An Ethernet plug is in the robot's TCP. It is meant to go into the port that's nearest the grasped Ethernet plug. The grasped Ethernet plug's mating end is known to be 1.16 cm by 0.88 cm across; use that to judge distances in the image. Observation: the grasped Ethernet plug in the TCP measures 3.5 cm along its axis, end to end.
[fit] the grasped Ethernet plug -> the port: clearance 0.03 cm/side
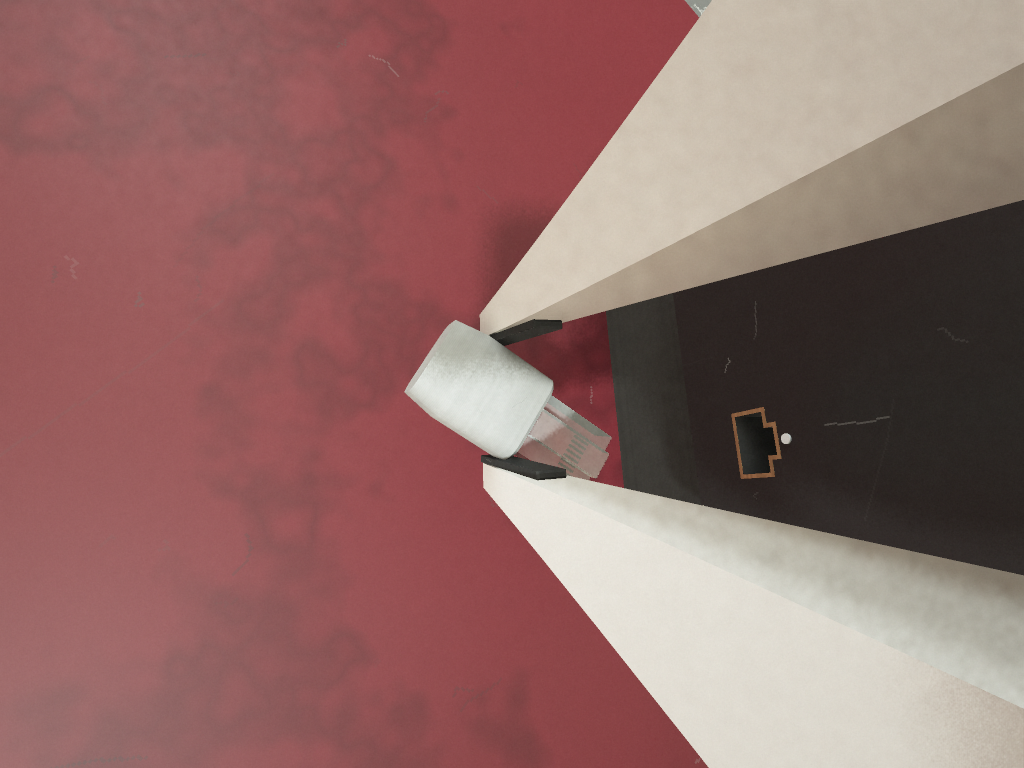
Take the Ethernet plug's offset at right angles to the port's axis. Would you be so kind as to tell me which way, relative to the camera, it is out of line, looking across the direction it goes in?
Away from the camera
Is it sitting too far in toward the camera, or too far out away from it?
Too far out away from it
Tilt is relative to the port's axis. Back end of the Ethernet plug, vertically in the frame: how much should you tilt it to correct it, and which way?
33°, down
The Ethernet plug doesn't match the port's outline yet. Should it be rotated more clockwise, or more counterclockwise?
It should be rotated more counterclockwise.
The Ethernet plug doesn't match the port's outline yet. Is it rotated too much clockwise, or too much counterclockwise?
It's rotated too much clockwise.
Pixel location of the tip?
(589, 463)
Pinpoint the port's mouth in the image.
(752, 443)
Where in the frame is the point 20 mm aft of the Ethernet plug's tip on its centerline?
(502, 405)
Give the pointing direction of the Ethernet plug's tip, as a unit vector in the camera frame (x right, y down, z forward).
[0.80, 0.55, 0.24]
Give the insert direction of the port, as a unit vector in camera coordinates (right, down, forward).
[0.93, 0.02, 0.36]
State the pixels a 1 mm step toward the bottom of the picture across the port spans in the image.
4.9
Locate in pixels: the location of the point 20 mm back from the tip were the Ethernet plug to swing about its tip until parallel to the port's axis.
(486, 468)
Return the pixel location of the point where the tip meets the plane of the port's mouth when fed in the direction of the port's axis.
(741, 457)
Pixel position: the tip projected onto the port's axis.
(597, 448)
